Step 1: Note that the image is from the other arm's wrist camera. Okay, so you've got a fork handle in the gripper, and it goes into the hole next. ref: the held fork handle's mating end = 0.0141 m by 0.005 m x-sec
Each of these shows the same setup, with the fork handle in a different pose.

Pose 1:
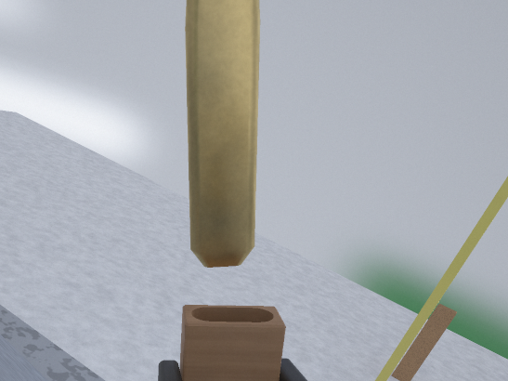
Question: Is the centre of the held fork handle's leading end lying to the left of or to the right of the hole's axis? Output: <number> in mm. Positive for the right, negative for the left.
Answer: -3
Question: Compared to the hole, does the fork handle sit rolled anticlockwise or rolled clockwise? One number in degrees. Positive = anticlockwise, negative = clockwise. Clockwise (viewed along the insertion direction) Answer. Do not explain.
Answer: 1
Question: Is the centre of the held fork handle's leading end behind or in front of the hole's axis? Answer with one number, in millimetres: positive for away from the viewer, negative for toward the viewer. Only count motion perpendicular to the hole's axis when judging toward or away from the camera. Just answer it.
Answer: 14
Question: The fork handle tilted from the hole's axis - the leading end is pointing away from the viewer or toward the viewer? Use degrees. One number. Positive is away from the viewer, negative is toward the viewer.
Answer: 1
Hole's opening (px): [232, 314]
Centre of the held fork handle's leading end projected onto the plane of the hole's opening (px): [220, 291]

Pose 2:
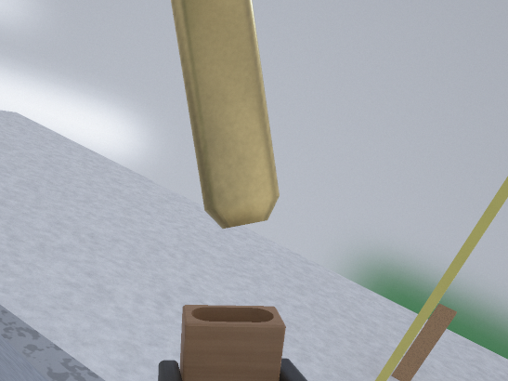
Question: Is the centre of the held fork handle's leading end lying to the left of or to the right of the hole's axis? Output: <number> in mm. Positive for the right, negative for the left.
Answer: 1
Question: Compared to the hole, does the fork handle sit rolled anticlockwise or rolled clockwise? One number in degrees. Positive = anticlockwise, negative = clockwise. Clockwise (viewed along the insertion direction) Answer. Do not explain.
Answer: -1
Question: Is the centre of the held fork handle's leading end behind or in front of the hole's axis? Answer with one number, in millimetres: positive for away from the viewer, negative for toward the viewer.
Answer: -1
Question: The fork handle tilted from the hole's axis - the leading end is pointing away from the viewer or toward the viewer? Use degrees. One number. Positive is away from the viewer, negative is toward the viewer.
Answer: -13
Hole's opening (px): [232, 314]
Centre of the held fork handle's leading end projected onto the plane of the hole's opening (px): [236, 317]

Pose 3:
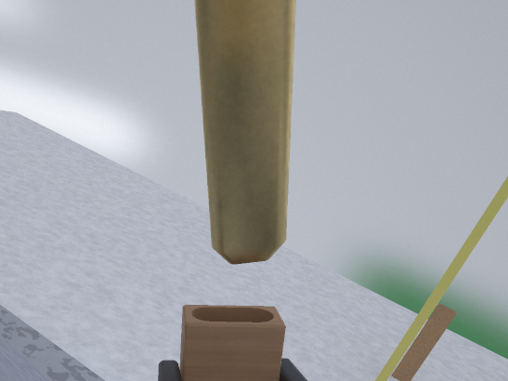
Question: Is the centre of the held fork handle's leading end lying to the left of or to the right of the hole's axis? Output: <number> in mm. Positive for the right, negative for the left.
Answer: 2
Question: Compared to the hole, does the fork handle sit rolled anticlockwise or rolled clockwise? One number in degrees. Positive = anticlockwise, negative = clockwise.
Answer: -1
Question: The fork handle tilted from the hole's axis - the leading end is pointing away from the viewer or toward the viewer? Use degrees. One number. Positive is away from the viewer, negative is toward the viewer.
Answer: 21
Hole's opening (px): [232, 314]
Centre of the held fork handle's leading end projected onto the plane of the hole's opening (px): [243, 314]

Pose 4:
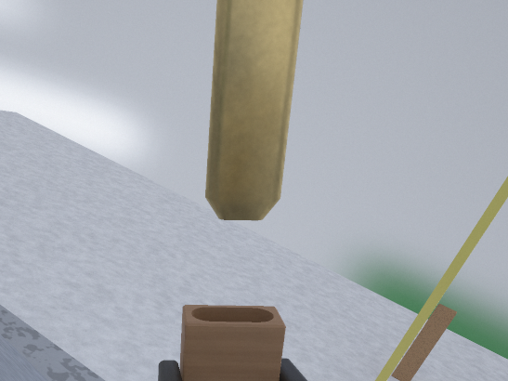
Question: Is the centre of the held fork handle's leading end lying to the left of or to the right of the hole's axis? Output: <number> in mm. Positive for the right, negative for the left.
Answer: 0
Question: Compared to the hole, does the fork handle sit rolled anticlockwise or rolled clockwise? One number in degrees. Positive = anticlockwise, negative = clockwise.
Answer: 0
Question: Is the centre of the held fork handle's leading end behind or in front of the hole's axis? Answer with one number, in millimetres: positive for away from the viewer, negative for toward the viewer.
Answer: 0
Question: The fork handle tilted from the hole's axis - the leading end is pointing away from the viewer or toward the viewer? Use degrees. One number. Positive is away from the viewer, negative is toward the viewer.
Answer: 0
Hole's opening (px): [232, 314]
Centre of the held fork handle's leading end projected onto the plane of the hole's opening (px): [232, 314]

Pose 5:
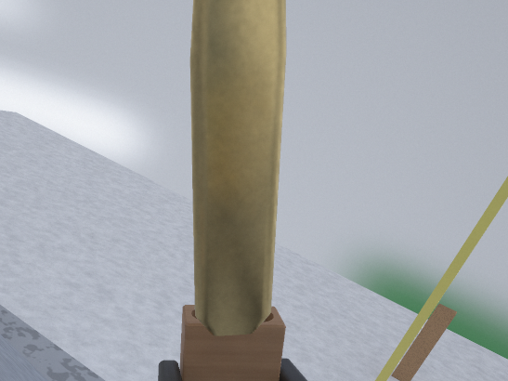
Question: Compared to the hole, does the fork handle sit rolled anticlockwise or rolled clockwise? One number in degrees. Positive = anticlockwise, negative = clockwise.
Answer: 2
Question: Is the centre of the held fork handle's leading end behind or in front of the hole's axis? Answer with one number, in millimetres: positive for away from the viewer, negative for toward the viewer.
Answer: -10
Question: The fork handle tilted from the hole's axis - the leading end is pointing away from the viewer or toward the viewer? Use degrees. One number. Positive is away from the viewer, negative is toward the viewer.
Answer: 7
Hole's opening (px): [232, 314]
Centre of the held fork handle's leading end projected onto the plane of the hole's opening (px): [232, 333]

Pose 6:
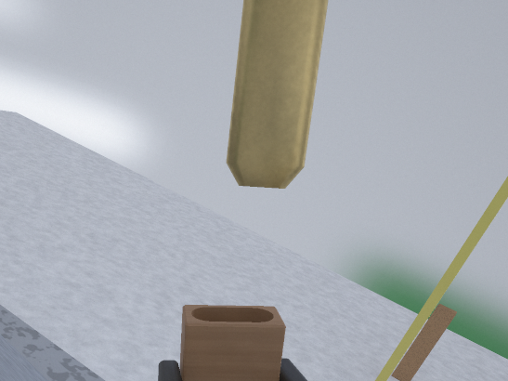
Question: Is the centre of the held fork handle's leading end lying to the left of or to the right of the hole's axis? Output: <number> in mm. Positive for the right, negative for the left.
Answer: 3
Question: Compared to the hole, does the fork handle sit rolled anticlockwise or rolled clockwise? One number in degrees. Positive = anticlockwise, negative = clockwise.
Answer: -12
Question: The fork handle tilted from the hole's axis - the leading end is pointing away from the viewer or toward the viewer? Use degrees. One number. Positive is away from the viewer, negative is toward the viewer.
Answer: -9
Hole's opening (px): [232, 314]
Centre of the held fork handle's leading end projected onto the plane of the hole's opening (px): [248, 315]

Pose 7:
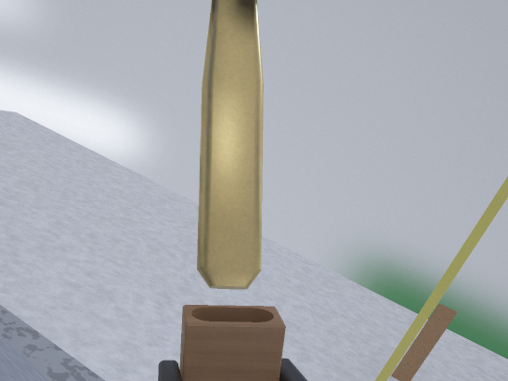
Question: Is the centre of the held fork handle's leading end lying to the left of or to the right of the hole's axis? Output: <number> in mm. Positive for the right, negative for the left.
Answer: -1
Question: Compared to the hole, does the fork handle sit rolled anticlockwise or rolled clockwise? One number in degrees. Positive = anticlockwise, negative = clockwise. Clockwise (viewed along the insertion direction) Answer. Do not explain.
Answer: 1
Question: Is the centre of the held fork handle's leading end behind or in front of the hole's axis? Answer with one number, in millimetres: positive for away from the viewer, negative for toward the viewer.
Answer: 9
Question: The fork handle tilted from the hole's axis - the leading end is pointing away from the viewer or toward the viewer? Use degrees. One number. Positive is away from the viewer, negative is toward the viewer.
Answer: -32
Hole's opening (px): [232, 314]
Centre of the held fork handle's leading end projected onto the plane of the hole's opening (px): [227, 298]

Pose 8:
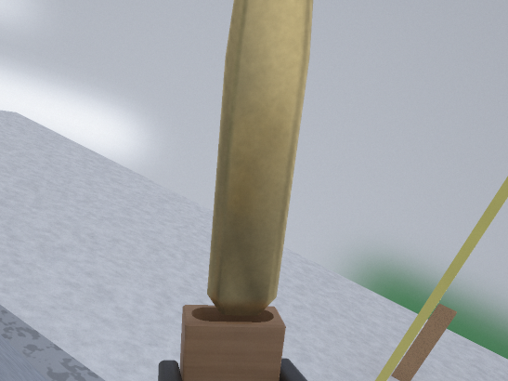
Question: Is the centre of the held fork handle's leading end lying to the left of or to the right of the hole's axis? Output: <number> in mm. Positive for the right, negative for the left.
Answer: 1
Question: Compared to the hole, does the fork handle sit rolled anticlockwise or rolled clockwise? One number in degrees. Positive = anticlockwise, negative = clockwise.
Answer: 0
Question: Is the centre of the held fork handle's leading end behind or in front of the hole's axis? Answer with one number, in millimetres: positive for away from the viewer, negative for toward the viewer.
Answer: 1
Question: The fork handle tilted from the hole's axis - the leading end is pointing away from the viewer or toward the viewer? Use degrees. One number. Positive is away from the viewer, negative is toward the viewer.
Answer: 2
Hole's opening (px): [232, 314]
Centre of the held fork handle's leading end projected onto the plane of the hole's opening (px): [239, 313]
